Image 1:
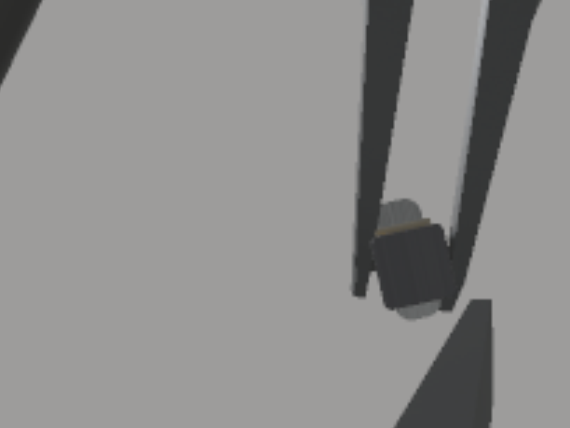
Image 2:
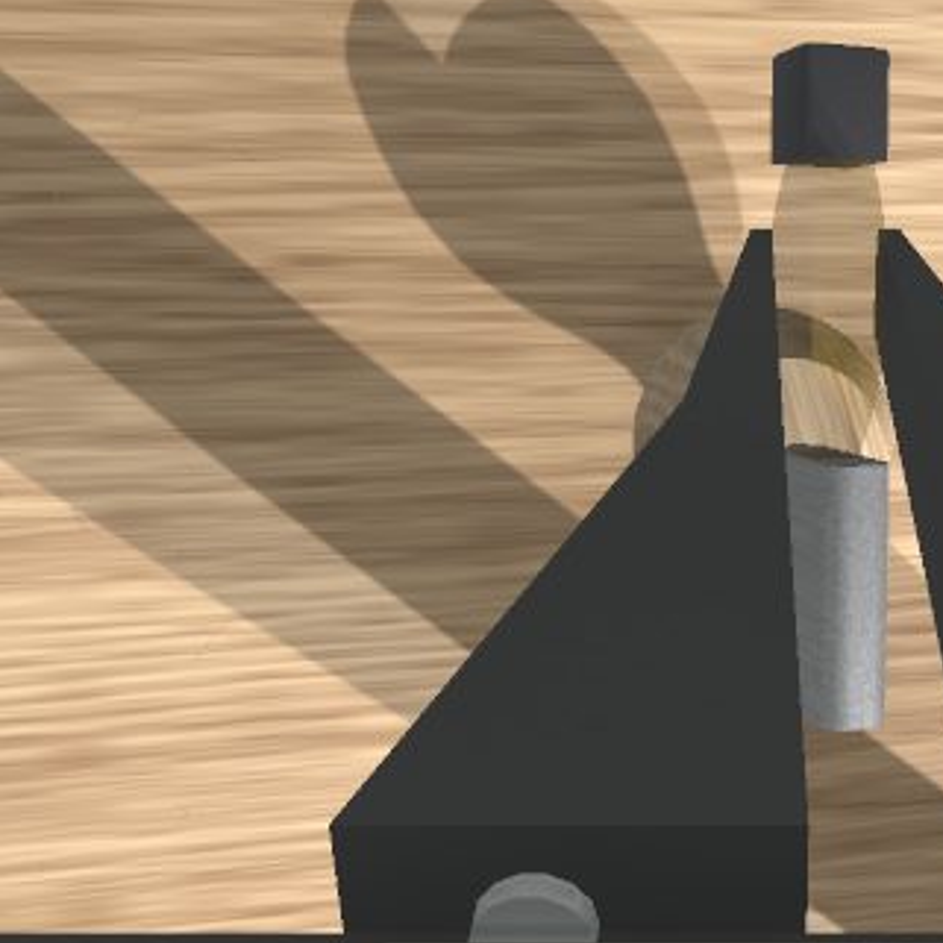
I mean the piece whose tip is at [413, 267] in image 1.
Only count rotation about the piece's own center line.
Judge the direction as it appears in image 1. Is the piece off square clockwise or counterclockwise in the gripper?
counterclockwise
